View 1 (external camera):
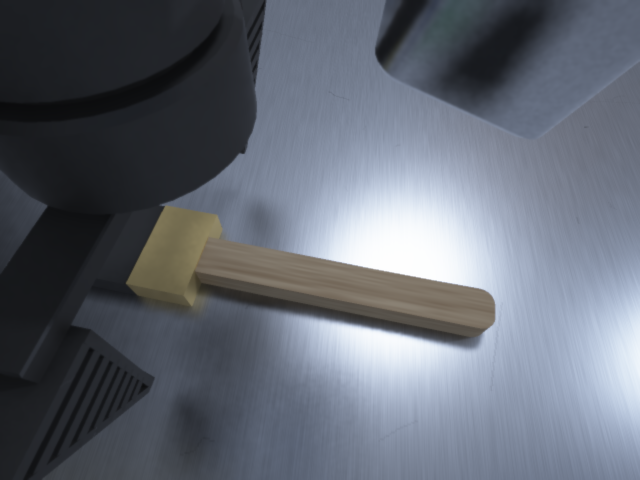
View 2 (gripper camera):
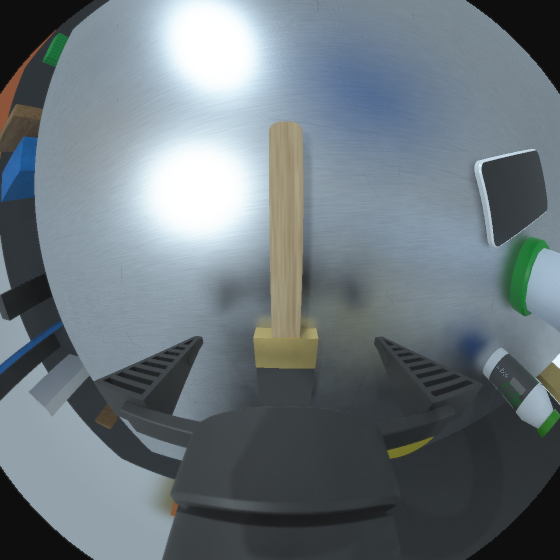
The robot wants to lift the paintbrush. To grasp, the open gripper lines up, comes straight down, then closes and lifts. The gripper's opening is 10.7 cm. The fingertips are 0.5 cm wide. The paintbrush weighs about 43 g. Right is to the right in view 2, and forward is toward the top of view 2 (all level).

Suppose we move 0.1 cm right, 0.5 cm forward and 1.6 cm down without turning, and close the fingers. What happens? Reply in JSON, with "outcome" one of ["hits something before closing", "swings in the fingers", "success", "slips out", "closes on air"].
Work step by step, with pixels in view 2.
Open fingertips: (211, 320) and (369, 320)
Their height above the table: 0.7 cm
Way in: clear.
The fingers overlap it by 0.5 cm from their tips.
Width at the pads: 1.7 cm
Once gripped, the pads press on it head-on.
Weight: about 43 g
Center of mass: (286, 321), 0.1 cm horizontally from the middle of where it's gripped
The pads can hold that.
Answer: {"outcome": "success"}
